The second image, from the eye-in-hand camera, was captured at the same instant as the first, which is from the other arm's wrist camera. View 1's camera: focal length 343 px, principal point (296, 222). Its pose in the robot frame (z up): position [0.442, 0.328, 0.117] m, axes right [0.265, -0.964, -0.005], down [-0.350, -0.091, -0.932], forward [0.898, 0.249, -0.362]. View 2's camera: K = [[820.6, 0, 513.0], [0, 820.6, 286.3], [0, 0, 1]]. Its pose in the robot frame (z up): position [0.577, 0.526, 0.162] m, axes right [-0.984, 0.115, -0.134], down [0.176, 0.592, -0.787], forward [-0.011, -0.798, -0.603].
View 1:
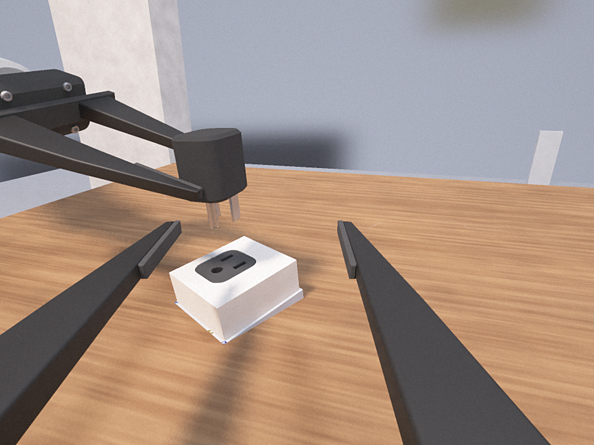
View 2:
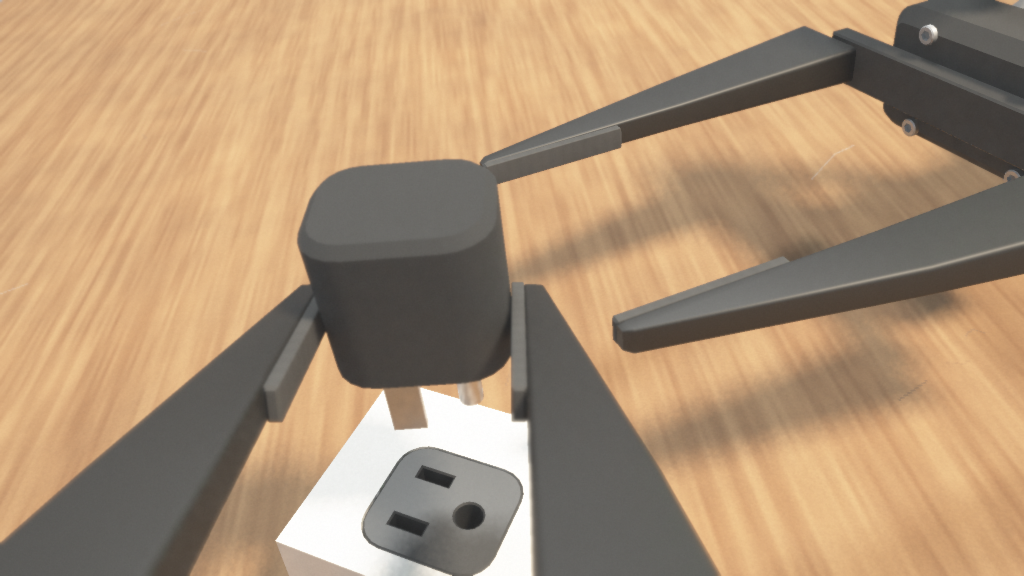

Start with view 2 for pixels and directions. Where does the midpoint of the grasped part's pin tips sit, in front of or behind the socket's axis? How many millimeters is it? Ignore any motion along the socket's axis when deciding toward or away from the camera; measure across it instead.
Behind, 3.7 mm
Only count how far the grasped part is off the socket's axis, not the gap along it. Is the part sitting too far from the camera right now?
Yes
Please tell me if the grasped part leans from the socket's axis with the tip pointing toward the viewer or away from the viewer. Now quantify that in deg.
Toward, 1 degree
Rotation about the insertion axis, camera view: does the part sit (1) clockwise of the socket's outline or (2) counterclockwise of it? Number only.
2
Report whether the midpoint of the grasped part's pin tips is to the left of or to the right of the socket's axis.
Right
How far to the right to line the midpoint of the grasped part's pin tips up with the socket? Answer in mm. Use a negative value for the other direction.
-2.5
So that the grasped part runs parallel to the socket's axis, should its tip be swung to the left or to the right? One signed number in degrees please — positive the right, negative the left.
-3
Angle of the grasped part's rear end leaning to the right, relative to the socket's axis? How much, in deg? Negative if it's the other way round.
-3
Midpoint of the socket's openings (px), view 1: (225, 265)
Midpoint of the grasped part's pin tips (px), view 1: (221, 222)
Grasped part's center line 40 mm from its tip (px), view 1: (209, 145)
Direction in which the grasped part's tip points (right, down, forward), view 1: [0.06, 0.92, 0.38]
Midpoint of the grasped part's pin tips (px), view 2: (441, 400)
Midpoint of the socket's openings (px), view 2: (443, 507)
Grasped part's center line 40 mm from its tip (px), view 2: (404, 232)
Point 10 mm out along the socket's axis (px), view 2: (439, 477)
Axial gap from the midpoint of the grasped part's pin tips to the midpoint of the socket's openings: 28.5 mm
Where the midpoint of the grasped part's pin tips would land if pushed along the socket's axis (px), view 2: (453, 490)
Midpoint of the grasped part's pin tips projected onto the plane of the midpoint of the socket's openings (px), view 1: (230, 267)
